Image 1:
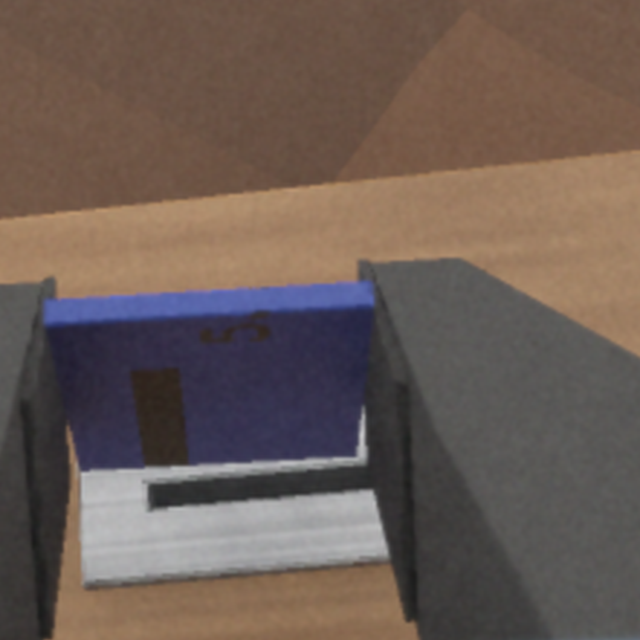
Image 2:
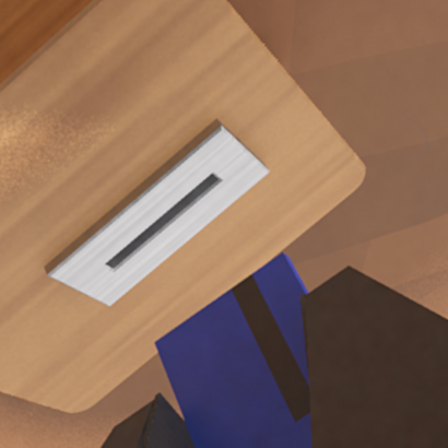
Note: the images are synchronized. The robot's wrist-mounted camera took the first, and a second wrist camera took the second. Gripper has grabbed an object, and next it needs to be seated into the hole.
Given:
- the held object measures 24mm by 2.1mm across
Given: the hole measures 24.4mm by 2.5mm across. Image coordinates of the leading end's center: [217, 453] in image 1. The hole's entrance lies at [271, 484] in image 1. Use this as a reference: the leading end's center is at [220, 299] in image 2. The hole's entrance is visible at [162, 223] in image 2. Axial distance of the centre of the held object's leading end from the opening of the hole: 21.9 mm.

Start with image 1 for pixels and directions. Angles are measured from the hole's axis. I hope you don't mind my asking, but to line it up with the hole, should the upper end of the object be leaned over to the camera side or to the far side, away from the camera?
Camera side
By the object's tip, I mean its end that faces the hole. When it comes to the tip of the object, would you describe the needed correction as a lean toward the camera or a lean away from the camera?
Away
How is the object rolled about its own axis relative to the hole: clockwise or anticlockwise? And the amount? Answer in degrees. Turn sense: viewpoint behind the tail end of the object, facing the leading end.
Clockwise, 1°
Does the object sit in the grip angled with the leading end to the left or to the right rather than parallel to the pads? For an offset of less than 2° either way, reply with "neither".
neither
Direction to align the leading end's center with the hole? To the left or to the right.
Right
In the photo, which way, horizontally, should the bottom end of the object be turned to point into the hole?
Right
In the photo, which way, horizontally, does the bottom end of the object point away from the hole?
Left
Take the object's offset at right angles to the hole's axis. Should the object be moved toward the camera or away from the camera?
away from the camera
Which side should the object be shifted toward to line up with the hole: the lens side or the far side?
the far side
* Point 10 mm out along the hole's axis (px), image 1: [263, 455]
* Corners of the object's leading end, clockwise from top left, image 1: [79, 449], [354, 434], [356, 457], [80, 472]
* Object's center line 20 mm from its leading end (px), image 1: [211, 365]
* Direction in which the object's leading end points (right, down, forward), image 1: [0.07, 0.50, 0.86]
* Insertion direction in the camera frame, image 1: [0.15, 0.44, 0.89]
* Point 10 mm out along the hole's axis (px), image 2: [184, 264]
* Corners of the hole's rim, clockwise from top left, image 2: [105, 265], [212, 174], [220, 180], [114, 270]
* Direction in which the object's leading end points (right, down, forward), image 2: [-0.40, -0.71, 0.57]
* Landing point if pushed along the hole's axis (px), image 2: [167, 203]
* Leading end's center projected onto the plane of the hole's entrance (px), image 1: [239, 517]
